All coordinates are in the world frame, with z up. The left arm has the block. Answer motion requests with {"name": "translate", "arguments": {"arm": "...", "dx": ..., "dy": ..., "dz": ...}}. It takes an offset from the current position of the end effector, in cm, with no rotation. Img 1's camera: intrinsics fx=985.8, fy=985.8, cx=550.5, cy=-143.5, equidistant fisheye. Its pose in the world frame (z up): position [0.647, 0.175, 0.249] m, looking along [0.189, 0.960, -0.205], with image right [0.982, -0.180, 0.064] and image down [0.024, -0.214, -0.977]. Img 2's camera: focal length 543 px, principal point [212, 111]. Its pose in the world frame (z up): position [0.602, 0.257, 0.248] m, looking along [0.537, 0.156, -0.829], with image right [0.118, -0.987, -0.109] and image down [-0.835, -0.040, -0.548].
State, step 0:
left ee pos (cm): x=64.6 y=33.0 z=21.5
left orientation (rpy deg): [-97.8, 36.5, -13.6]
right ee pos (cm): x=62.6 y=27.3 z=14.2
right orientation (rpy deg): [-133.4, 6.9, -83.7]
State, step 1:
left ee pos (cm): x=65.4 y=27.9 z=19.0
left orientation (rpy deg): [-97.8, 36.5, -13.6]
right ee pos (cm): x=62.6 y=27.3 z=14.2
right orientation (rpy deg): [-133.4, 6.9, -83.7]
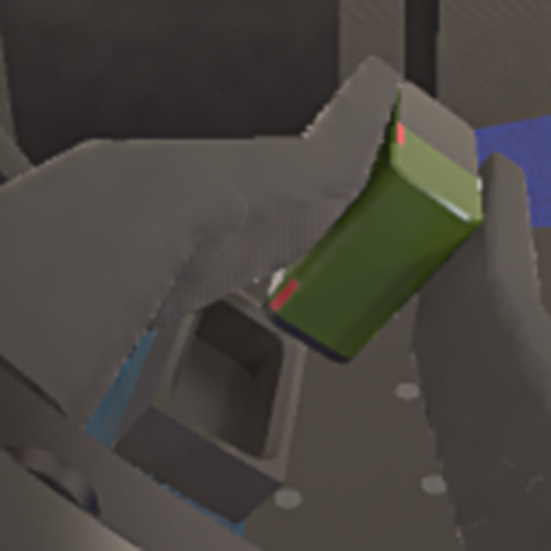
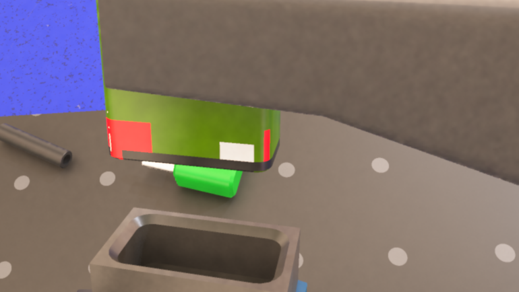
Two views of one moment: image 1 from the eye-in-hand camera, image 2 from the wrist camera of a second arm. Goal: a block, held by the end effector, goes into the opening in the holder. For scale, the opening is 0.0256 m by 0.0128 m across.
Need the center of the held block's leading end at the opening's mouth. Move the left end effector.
{"name": "translate", "arguments": {"arm": "left", "dx": -1.0, "dy": 0.0, "dz": -1.3}}
